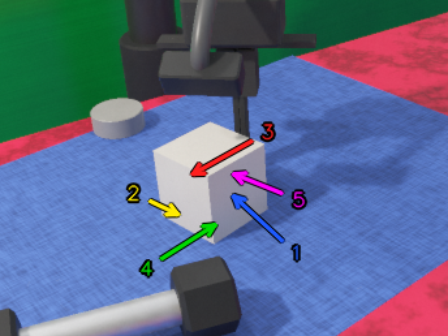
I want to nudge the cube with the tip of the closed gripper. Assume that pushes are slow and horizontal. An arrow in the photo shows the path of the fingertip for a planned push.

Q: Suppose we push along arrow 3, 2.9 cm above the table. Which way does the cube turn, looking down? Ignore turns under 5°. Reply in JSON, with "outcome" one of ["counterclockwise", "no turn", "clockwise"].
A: {"outcome": "counterclockwise"}
